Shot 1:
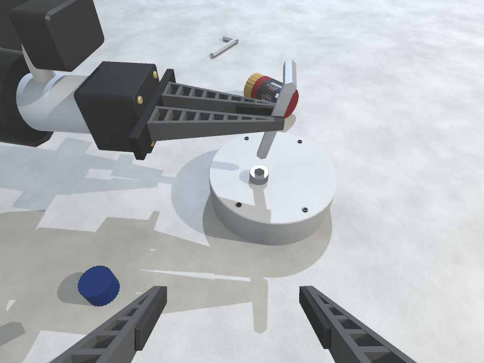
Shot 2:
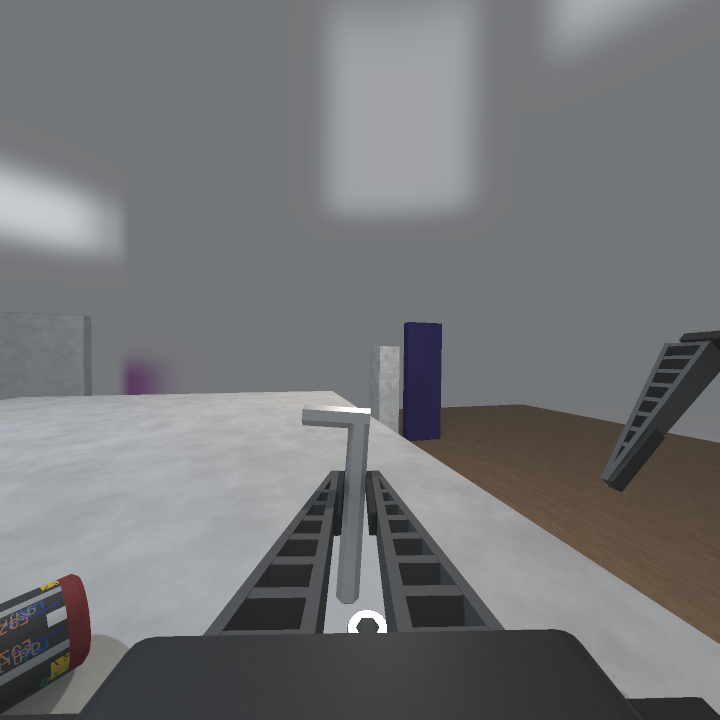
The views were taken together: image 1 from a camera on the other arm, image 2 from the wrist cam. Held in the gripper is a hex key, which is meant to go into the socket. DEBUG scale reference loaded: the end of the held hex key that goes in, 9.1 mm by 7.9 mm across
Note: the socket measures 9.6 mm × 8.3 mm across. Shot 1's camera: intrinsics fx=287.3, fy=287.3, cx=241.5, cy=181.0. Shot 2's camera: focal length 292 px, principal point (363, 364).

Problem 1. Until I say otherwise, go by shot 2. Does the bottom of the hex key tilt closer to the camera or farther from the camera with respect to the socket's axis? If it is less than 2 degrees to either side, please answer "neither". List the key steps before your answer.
If it were straight, the hex key would be seen about 50° from end-on
It's seen about 62° from end-on
Its upper end leans 62 - 50 = 12° farther from the camera, so its bottom points closer to the camera
So: Closer
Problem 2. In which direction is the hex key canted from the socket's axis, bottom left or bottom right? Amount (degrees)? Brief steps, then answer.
Bottom at (347, 598)
50 mm back along its center line: (356, 465)
If it were straight, that would be at (348, 472)
The difference has a component of 6.9 px right
At about 2.45 px/mm, that's 6.9 / 2.45 = 2.8 mm
Its upper end leans asin(2.8 / 50) = 3° that way, so its bottom points left
So: 3 degrees left
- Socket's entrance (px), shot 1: (259, 171)
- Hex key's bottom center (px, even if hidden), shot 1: (261, 155)
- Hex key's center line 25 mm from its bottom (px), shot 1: (269, 134)
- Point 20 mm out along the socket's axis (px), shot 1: (260, 154)
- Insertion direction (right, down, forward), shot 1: [-0.01, 0.67, 0.74]
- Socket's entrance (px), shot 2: (367, 627)
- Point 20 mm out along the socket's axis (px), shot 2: (368, 577)
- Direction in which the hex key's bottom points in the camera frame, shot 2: [-0.07, 0.98, -0.19]
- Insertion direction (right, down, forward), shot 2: [-0.01, 1.00, 0.02]
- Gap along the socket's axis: 11.1 mm
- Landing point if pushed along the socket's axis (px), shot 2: (347, 626)
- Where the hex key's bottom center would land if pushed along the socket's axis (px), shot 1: (260, 165)
